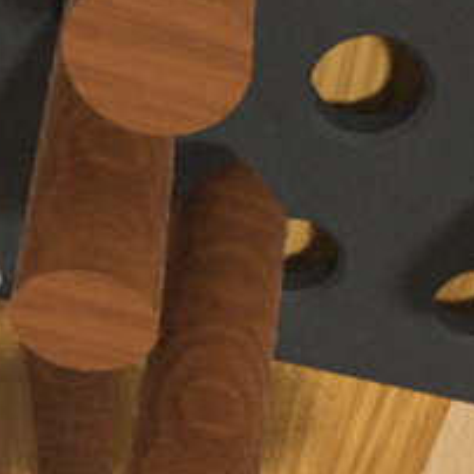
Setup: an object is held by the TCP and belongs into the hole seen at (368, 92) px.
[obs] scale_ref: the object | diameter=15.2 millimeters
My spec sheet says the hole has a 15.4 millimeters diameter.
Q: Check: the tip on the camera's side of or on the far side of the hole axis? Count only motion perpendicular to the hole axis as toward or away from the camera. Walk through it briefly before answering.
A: Tip at (237, 176), hole at (368, 92)
Gap along the axis ≈ 8.3 mm
Pushed straight in, it lands at (238, 135)
Its miss has a component of 42.4 px away from the camera
Scale that way ≈ 6.1 px/mm
Offset = 42.4 / 6.1 = 7.0 mm
So: far side
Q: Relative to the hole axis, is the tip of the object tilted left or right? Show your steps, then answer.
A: Tip at (237, 176)
30 mm back along its center line: (211, 346)
If it were straight, that would be at (229, 346)
The difference has a component of 18.6 px left
At about 8.29 px/mm, that's 18.6 / 8.29 = 2.2 mm
Its tail end leans asin(2.2 / 30) = 4° that way, so its tip points right
So: right
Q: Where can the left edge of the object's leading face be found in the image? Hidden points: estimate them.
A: (216, 175)
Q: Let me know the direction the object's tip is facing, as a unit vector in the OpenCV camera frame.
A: [0.07, -0.84, 0.54]
